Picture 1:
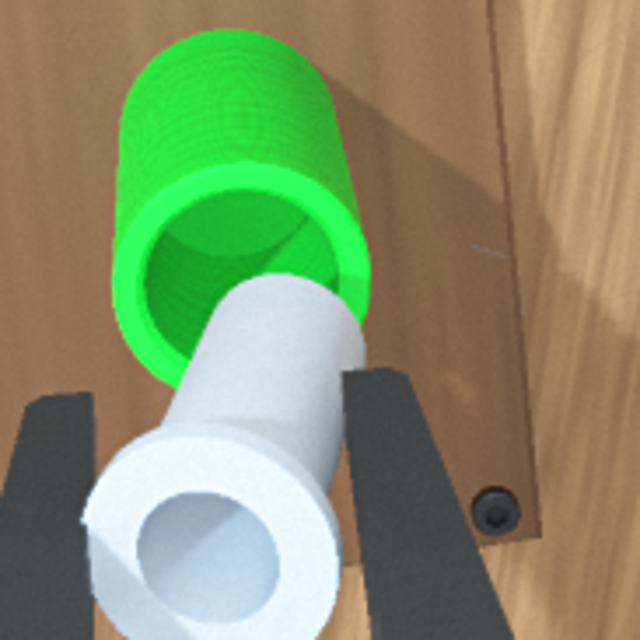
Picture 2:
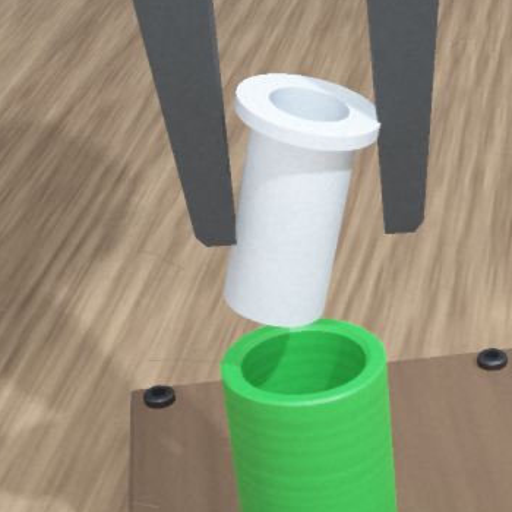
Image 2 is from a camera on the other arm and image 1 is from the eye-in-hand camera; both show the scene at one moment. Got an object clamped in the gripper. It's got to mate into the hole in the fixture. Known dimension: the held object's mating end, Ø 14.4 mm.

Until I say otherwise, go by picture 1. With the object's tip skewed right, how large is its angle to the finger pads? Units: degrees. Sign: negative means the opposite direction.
15
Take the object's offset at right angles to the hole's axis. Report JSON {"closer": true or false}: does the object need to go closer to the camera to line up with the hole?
{"closer": true}
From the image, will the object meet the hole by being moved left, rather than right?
Yes
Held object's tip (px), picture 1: [285, 349]
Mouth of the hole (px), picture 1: [242, 286]
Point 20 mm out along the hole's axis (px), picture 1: [253, 401]
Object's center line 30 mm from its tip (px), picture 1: [208, 556]
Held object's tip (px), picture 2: [273, 300]
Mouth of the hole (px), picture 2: [303, 358]
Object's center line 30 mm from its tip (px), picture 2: [309, 105]
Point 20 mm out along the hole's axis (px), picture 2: [290, 235]
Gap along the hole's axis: 9.0 mm
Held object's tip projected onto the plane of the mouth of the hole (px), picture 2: [280, 353]
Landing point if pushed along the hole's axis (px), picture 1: [279, 300]
